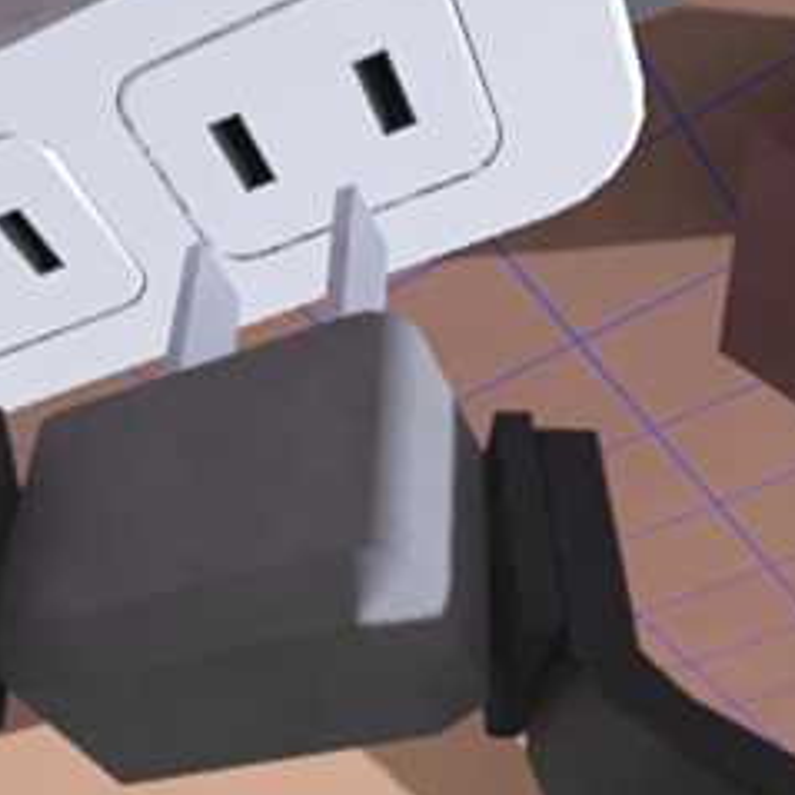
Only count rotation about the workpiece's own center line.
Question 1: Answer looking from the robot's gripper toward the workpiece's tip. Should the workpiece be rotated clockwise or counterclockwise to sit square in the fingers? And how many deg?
Clockwise, 28°

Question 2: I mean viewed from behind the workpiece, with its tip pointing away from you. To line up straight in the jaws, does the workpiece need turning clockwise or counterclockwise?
Clockwise

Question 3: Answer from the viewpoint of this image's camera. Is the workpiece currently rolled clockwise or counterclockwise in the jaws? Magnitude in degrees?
Counterclockwise, 28°

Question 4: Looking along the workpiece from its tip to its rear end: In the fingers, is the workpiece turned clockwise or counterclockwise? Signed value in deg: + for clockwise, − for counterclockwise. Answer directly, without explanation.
28
